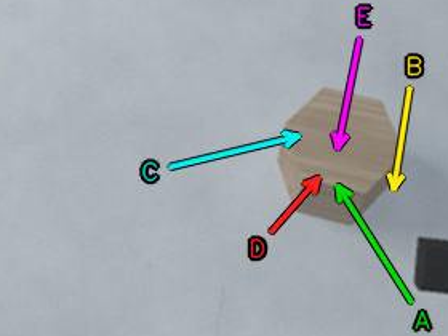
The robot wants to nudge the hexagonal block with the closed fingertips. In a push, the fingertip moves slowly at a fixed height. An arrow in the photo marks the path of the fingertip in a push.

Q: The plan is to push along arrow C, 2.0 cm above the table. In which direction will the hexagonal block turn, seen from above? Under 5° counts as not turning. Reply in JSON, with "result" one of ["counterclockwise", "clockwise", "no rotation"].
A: {"result": "clockwise"}
